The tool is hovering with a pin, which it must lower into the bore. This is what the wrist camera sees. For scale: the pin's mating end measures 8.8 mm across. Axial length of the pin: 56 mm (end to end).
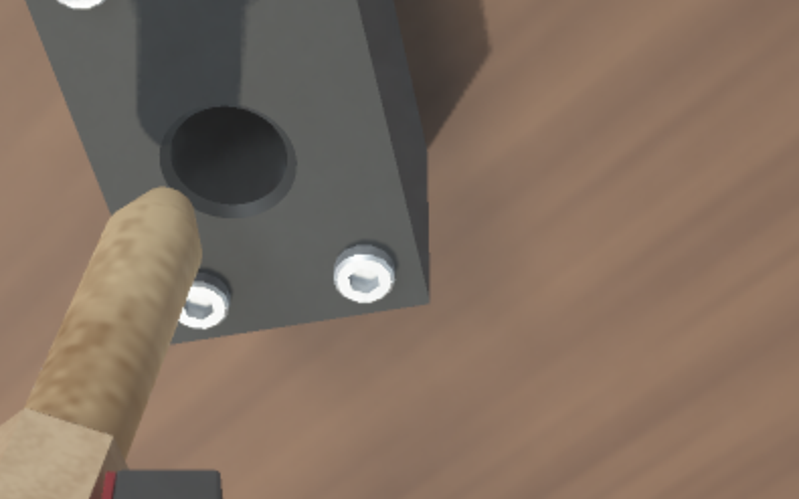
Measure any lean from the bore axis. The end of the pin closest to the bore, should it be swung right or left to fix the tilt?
It should be swung left.
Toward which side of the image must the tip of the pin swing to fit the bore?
Left
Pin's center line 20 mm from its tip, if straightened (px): [146, 357]
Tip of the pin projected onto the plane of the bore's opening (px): [174, 166]
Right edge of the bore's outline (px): [286, 171]
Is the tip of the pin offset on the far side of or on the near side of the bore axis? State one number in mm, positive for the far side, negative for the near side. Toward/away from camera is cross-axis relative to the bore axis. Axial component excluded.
1.3
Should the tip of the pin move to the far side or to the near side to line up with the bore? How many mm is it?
Near side, 1.3 mm
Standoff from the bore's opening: 6.6 mm
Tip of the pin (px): [168, 209]
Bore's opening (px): [228, 162]
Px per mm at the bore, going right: 10.9
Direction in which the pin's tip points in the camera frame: [0.16, -0.74, 0.66]
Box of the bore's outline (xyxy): [169, 112, 286, 210]
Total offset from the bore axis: 5.0 mm
